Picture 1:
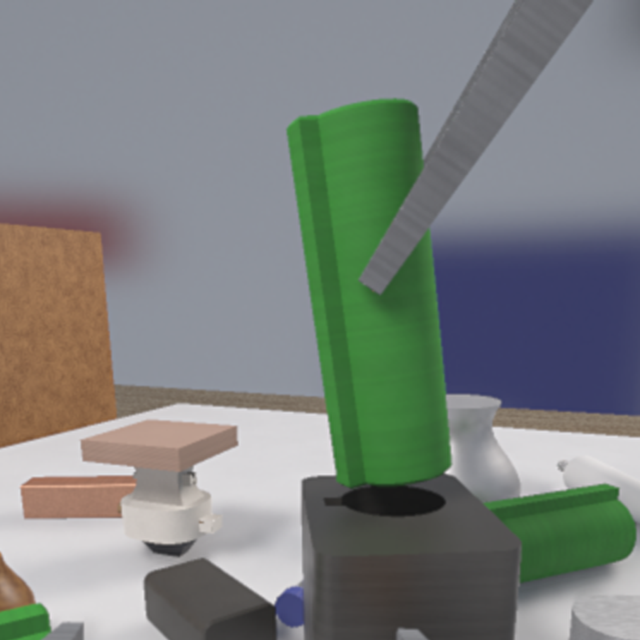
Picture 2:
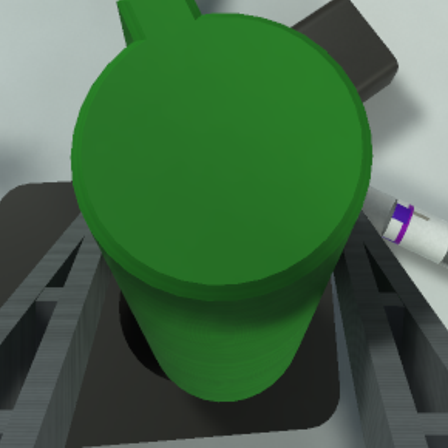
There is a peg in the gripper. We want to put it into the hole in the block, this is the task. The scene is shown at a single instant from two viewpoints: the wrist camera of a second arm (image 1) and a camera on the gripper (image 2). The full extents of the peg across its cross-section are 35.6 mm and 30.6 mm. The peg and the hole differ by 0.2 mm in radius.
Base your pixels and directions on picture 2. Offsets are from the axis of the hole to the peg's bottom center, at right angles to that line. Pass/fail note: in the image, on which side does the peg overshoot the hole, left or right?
Right
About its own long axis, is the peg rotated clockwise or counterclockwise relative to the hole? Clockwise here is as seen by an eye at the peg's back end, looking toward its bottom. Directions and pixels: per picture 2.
Counterclockwise
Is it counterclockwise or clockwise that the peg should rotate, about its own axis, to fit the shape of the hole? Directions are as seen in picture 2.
Clockwise
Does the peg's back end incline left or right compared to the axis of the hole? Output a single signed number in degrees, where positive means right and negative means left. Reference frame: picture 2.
0
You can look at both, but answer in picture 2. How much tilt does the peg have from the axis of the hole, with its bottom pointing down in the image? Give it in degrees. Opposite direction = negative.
8
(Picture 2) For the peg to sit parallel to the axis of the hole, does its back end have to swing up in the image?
No
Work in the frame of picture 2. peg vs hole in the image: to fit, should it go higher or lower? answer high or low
high
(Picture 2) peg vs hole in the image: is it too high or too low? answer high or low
low
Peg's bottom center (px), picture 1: [401, 471]
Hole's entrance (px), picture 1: [392, 499]
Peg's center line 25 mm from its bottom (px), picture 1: [392, 390]
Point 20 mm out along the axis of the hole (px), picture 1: [393, 434]
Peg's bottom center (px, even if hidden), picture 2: [226, 317]
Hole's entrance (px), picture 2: [194, 301]
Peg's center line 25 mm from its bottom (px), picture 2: [226, 292]
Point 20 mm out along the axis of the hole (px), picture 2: [190, 295]
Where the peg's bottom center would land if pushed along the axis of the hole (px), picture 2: [226, 319]
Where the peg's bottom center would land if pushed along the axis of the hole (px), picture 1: [401, 492]
